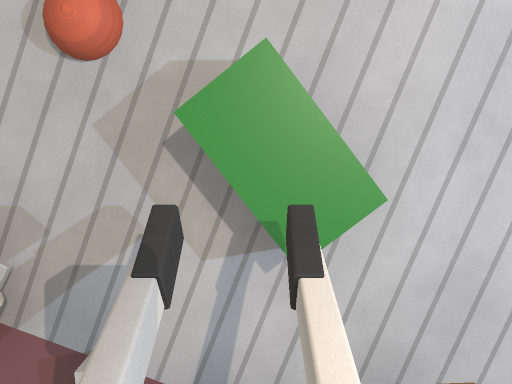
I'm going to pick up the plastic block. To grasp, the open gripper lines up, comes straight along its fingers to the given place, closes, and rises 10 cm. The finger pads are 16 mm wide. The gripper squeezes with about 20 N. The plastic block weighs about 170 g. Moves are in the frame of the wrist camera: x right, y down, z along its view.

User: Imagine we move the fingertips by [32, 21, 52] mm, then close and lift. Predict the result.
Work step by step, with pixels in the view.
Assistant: Open fingertips: [263, 253] and [341, 253]
Their height above the table: 17 mm
Way in: clear.
The fingers overlap it by 12 mm from their tips.
They meet a corner or a slope.
That's too steep for friction to hold.
Answer: It slips out as the fingers close.
